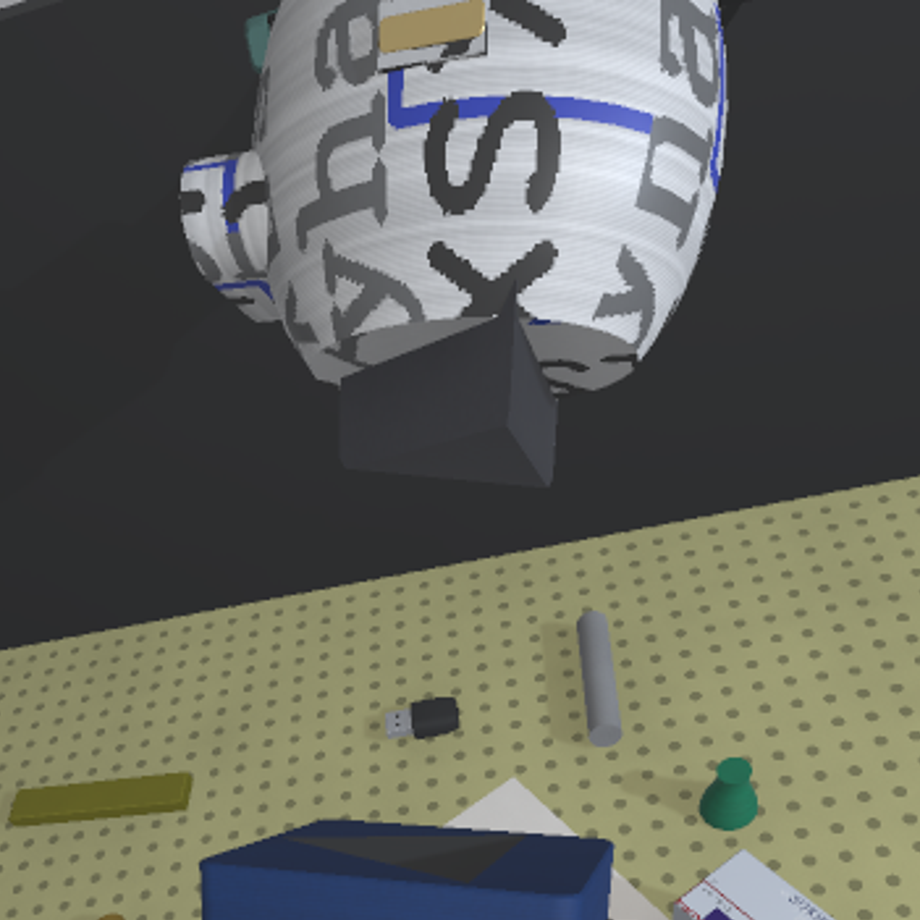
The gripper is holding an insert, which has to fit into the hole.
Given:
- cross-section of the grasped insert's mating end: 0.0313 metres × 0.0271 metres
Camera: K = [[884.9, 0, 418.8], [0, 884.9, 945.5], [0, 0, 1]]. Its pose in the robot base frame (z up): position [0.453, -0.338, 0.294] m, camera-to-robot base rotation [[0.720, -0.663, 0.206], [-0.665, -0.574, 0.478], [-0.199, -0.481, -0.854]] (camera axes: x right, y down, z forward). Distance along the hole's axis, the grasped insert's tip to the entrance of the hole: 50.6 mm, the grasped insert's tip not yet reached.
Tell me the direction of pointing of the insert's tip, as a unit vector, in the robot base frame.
[-0.61, -0.41, -0.68]

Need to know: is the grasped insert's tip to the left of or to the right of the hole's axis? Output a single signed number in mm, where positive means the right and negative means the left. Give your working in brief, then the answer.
Tip at (465, 463), hole at (425, 849)
Gap along the axis ≈ 50.6 mm
Pushed straight in, it lands at (451, 841)
Its miss has a component of 26.3 px to the right
Scale that way ≈ 6.9 px/mm
Offset = 26.3 / 6.9 = 3.8 mm
So: 3.8

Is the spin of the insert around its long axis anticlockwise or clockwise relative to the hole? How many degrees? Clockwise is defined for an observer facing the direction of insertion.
0°

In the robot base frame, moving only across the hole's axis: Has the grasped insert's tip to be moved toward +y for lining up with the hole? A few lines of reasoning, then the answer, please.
Move to the right ≈ -3.8 mm, along [0.69, -0.69, -0.20]
Move further from the camera ≈ -7.1 mm, along [0.40, 0.60, -0.69]
y: -3.8 × -0.69 + -7.1 × 0.6 = -1.6 mm
So: No

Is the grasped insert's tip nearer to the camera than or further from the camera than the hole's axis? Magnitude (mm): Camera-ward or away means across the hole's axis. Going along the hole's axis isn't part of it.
7.1 mm further

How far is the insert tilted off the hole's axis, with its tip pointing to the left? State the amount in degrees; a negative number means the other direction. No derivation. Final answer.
0

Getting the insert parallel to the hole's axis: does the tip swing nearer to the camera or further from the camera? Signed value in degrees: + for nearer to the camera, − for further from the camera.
-1
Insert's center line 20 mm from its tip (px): (473, 288)
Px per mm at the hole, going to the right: 7.1
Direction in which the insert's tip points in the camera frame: [-0.03, 0.97, 0.26]
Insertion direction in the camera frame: [-0.03, 0.96, 0.28]
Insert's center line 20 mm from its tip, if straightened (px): (472, 287)
